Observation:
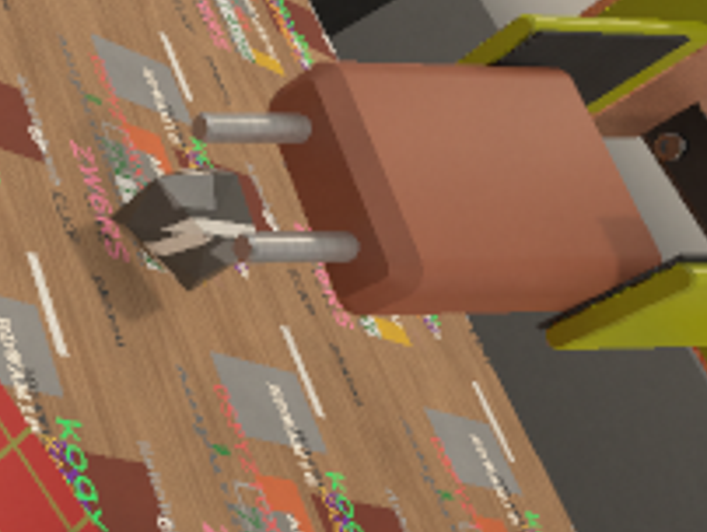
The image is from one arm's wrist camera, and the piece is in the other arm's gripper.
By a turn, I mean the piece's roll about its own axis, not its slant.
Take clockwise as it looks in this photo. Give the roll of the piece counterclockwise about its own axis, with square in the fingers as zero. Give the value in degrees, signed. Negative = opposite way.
-5

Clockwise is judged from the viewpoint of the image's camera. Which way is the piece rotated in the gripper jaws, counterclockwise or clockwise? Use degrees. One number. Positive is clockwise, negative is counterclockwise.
5

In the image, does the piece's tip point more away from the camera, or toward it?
toward

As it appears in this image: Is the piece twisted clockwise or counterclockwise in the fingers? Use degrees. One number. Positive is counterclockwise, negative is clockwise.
-5

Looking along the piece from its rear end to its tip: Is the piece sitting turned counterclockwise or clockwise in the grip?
counterclockwise
